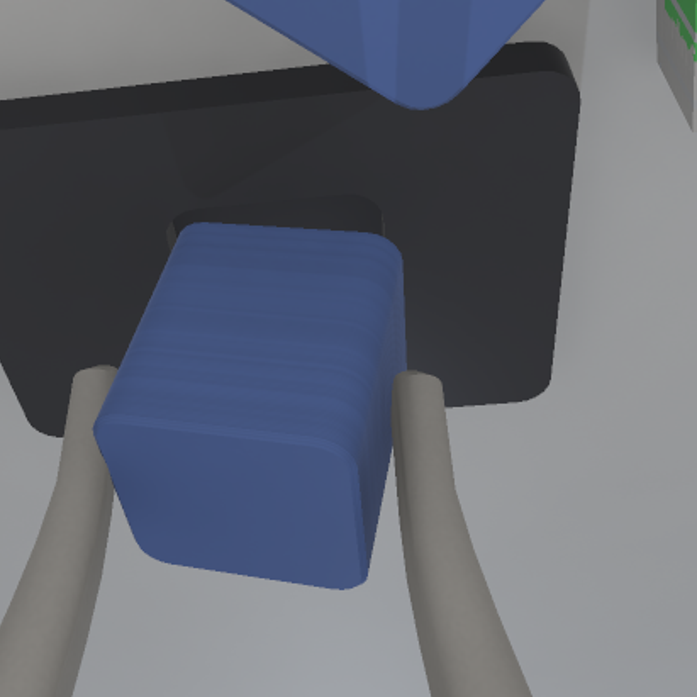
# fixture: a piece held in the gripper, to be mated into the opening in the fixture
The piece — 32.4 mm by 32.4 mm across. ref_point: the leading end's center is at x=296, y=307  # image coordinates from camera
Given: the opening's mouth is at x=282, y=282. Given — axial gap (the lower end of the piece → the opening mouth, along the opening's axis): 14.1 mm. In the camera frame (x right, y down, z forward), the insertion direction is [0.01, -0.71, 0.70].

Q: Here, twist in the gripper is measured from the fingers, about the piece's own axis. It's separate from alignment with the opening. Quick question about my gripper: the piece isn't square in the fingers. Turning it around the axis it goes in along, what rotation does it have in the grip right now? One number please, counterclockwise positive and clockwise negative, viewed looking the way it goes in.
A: 8°
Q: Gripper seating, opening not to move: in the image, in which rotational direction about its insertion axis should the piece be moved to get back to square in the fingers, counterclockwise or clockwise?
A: Clockwise
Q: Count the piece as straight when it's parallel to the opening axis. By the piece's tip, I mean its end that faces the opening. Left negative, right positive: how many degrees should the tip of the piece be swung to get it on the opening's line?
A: -13°
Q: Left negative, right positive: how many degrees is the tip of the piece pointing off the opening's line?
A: 13°
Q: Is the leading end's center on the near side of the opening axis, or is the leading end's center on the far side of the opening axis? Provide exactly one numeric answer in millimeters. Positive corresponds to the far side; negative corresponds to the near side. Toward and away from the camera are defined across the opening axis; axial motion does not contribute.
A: -8.1
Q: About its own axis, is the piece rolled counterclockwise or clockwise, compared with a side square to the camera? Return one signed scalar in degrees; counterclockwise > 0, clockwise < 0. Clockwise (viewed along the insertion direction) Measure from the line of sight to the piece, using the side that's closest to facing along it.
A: 18
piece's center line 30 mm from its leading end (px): x=246, y=470
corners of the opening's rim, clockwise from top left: x=160, y=212, x=381, y=190, x=391, y=344, x=198, y=360
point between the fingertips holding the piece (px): x=257, y=386
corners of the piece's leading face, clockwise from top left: x=179, y=221, x=396, y=234, x=403, y=385, x=214, y=366
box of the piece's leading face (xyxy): [179, 221, 403, 385]
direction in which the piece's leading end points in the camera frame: [0.24, -0.71, 0.66]
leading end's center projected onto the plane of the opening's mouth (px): x=295, y=245
